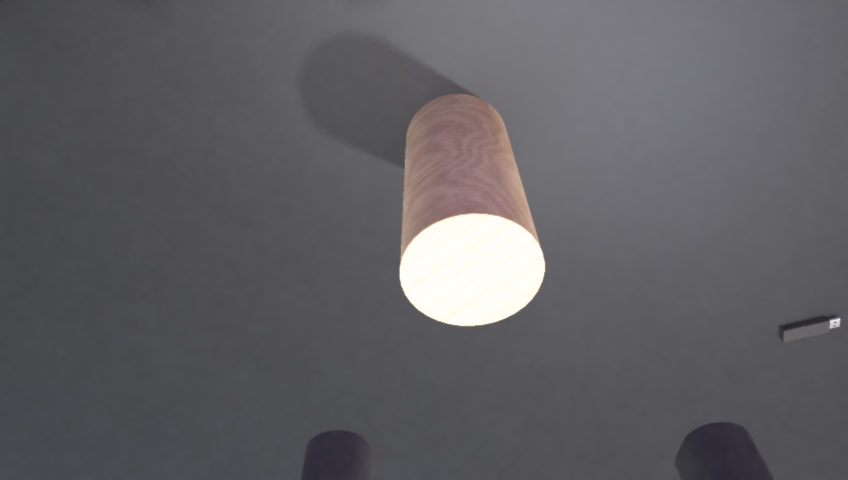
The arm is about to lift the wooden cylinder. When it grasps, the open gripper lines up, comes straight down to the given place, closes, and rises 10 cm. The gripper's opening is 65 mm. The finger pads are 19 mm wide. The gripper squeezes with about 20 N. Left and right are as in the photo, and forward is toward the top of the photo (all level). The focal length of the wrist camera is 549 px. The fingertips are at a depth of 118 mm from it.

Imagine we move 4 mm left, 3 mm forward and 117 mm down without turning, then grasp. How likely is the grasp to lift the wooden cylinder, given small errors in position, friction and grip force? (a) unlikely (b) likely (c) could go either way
c
